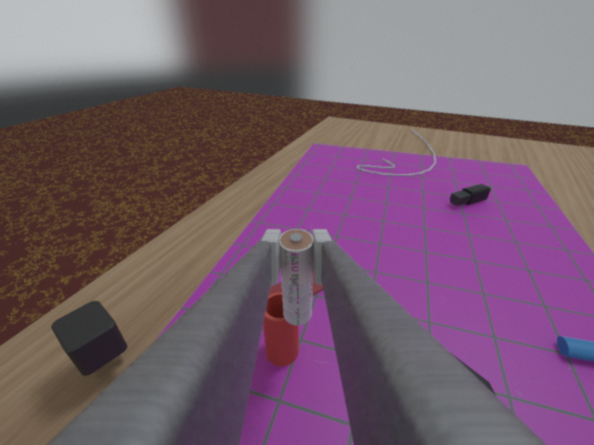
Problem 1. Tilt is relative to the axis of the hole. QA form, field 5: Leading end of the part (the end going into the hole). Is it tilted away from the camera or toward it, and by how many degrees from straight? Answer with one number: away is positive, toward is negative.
3.6°
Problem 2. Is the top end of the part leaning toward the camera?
Yes
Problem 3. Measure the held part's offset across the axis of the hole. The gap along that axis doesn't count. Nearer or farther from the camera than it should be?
nearer
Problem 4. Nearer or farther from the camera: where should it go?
farther
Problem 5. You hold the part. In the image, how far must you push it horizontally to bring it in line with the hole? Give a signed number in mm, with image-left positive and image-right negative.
+9.1 mm
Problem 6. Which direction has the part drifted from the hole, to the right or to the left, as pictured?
It has drifted to the right.
